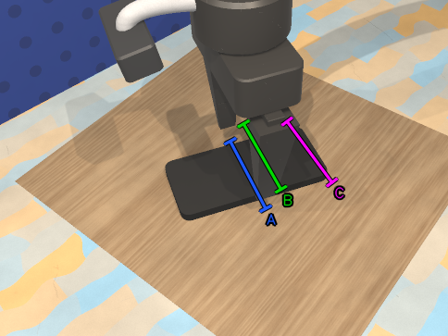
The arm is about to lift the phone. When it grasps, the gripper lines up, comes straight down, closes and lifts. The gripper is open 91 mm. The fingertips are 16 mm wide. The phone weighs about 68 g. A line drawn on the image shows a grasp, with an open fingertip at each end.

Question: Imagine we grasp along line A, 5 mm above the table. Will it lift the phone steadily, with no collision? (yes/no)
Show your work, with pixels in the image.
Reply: Open fingertips: (230, 141) and (265, 208)
Way in: clear.
The fingers overlap it by 3 mm from their tips.
Width at the pads: 69 mm
Once gripped, the pads press on it head-on.
Weight: about 68 g
Center of mass: (245, 170), 0 mm horizontally from the middle of where it's gripped
The pads can hold that.
Answer: yes
